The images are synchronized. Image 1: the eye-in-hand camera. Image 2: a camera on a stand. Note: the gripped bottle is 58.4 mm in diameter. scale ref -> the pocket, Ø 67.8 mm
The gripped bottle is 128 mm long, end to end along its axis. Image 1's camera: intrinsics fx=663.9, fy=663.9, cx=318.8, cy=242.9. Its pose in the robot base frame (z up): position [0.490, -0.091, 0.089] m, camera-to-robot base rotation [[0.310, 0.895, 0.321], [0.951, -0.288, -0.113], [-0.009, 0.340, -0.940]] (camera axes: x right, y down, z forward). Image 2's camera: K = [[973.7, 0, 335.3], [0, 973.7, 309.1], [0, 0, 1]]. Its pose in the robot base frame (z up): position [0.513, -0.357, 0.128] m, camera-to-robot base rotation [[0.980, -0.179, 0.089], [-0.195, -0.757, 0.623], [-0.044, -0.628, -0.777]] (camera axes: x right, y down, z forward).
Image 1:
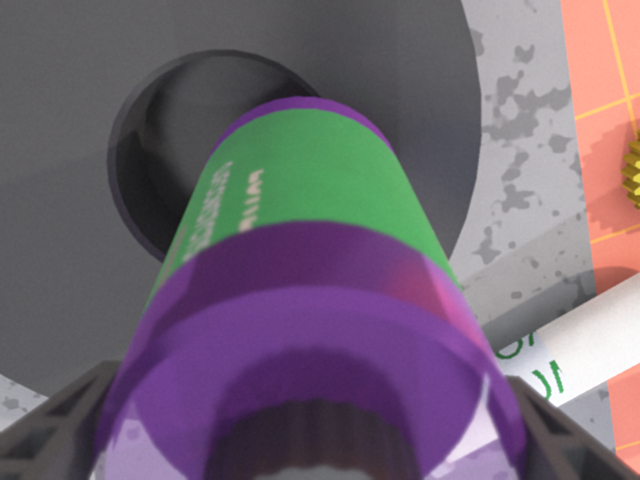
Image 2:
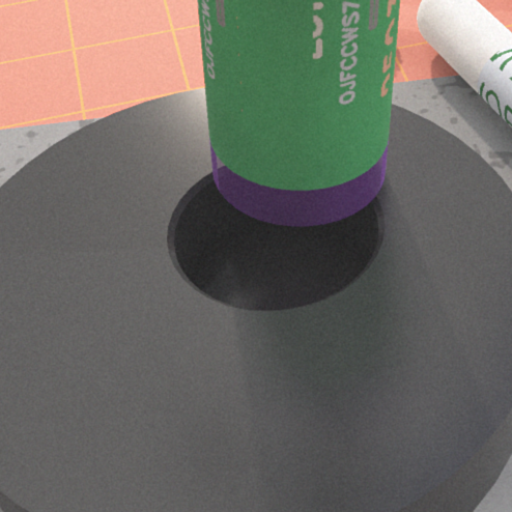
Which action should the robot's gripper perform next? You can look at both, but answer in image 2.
Swing the gripped bottle's back end 4° to the left, pivoting on its leading end. Shift the gripped bottle 10 mm to the left and 21 mm nearer to the camera. Then slide it straight in.
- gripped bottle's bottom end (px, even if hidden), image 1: [302, 194]
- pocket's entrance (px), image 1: [227, 174]
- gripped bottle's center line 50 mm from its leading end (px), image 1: [305, 269]
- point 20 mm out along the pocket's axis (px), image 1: [217, 192]
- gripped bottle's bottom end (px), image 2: [299, 170]
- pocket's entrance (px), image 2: [275, 226]
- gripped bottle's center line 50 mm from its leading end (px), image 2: [299, 43]
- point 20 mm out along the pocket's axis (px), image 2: [269, 182]
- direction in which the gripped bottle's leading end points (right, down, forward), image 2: [-0.03, 0.65, 0.76]
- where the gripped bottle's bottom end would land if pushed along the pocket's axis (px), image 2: [300, 179]
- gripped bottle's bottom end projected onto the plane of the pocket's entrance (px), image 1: [303, 190]
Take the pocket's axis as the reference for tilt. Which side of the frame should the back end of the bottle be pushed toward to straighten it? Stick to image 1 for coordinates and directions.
Left
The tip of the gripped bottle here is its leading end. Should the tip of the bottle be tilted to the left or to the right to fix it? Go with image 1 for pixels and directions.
The tip should be tilted to the right.
